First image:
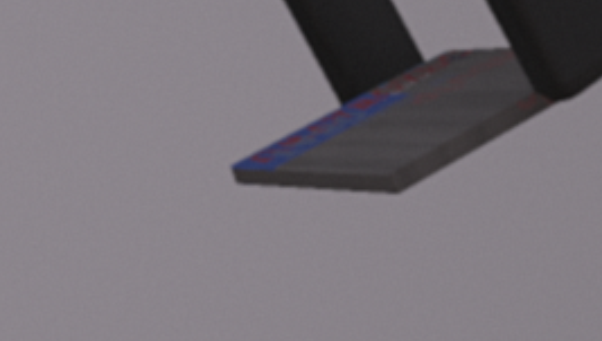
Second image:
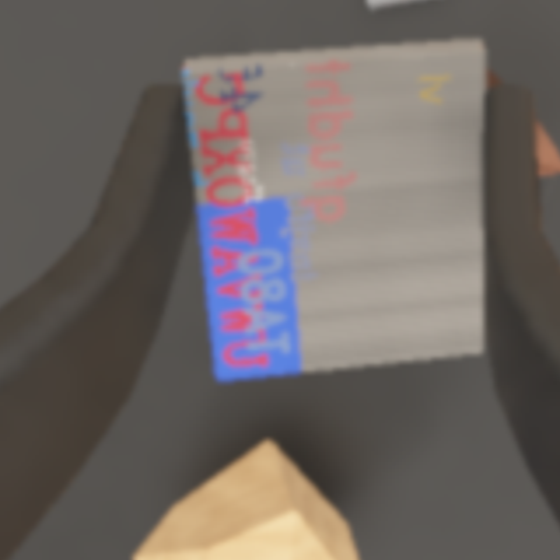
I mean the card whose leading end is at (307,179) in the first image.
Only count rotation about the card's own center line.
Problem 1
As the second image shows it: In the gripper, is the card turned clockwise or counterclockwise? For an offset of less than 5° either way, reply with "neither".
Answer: Counterclockwise
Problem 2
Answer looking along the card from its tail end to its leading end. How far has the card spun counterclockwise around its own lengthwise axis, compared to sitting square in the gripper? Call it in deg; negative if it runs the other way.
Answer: +8
